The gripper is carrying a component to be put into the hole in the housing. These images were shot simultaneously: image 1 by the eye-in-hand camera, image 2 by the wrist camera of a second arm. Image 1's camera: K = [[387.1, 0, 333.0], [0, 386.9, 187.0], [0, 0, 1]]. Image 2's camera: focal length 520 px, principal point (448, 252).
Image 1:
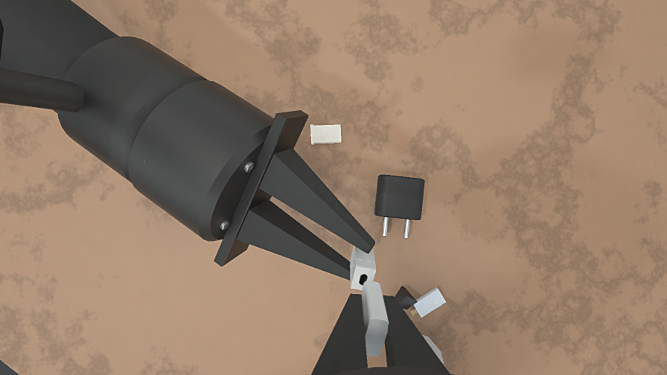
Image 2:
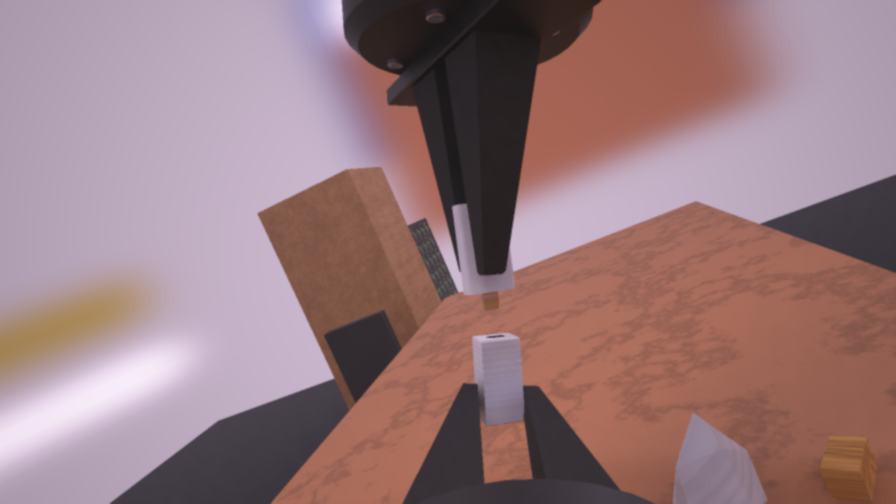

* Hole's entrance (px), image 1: (363, 279)
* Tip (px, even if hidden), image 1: (367, 290)
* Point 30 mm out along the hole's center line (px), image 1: (366, 325)
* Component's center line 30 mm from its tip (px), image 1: (374, 336)
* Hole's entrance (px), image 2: (495, 336)
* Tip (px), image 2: (491, 309)
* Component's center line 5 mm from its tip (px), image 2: (489, 292)
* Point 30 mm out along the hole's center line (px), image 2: (489, 232)
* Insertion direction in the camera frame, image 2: [0.06, 1.00, 0.01]
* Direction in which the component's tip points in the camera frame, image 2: [0.13, 0.99, 0.02]
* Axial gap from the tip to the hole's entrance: 7.8 mm
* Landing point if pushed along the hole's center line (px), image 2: (493, 335)
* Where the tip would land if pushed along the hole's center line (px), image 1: (366, 280)
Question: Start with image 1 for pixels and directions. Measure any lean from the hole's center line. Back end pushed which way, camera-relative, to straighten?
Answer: Away from the camera.
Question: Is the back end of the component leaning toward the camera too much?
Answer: Yes
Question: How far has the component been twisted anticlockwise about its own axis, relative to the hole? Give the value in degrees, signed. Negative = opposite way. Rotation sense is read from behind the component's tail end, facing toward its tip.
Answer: -2
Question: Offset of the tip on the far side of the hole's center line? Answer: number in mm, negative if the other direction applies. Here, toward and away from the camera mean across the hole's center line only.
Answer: 0.3
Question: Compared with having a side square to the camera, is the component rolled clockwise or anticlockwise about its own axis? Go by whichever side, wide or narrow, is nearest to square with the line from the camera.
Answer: Clockwise
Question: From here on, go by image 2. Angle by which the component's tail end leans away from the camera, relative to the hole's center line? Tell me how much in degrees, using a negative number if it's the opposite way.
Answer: 0
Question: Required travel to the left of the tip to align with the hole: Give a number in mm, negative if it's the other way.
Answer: -0.6
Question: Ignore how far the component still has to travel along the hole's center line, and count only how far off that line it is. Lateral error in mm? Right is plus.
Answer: -0.6 mm
